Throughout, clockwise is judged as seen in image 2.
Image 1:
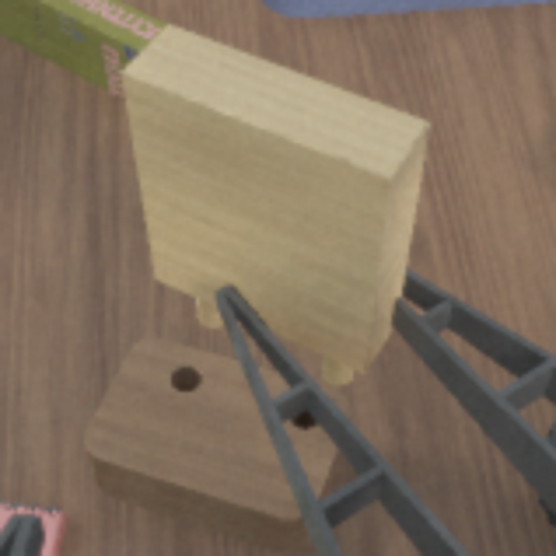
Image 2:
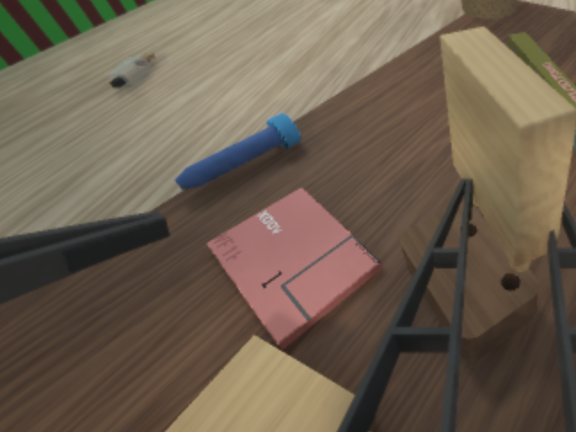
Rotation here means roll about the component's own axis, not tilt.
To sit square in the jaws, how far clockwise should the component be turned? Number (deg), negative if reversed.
26
